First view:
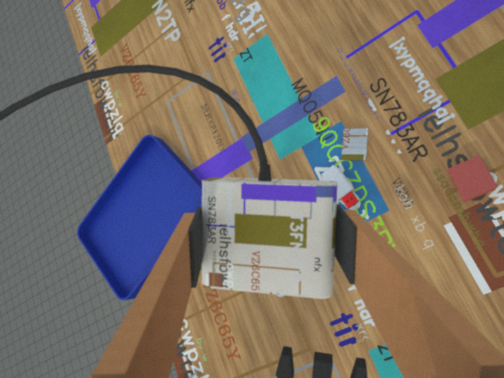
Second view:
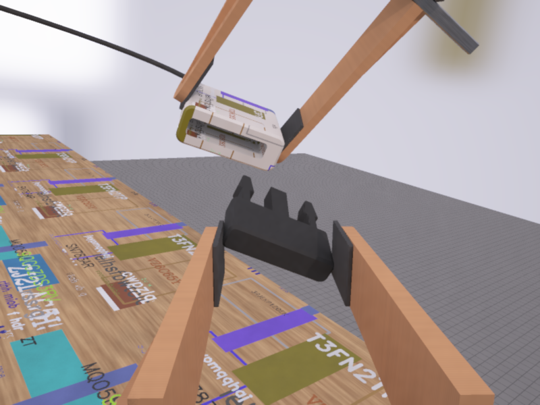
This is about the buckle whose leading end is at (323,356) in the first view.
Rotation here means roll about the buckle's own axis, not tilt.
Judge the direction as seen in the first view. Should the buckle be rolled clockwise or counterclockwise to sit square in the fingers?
clockwise
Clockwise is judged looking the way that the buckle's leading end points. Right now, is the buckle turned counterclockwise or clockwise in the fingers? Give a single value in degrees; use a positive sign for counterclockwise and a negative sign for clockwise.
-25
